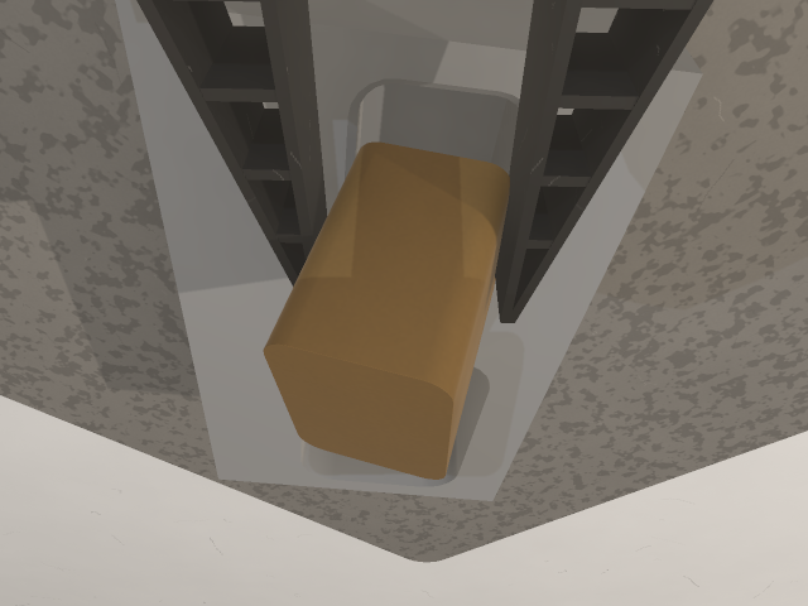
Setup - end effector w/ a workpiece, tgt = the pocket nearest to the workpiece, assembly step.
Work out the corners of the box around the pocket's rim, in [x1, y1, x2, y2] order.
[347, 83, 534, 273]
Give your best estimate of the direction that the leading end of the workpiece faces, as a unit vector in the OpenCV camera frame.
[0.28, -0.80, 0.53]
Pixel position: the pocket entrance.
(430, 191)
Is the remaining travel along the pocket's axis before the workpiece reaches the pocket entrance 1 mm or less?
no
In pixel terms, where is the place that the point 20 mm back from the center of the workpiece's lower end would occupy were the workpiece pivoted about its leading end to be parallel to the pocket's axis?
(431, 310)
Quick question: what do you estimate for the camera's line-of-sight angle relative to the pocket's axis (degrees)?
36
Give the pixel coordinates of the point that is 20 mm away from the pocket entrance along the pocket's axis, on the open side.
(430, 261)
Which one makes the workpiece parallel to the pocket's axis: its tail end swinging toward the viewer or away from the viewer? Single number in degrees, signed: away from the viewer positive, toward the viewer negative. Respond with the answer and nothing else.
-9
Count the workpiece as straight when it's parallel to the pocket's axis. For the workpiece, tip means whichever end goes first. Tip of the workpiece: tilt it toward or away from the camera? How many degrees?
Away, 9°
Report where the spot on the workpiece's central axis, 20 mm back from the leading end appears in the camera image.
(399, 319)
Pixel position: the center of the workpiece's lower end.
(431, 228)
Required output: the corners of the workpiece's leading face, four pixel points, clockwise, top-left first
(355, 137), (515, 166), (491, 300), (370, 273)
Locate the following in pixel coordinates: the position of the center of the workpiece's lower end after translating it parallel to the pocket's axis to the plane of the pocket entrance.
(431, 187)
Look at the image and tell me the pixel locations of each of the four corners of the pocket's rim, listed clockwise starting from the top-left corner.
(359, 83), (534, 105), (484, 273), (347, 259)
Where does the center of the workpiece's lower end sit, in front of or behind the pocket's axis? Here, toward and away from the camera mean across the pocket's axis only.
in front
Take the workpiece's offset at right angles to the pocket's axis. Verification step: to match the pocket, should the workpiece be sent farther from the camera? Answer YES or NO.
YES
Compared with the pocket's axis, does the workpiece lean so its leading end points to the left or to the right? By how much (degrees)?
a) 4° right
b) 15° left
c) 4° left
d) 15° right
d
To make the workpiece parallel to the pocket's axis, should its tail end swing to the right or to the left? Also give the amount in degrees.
15° right
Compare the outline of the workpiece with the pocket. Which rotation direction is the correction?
Clockwise
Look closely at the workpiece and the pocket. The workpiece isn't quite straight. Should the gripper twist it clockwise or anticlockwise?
clockwise
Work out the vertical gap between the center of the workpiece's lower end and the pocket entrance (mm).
12
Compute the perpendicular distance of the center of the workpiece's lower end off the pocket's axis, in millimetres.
1
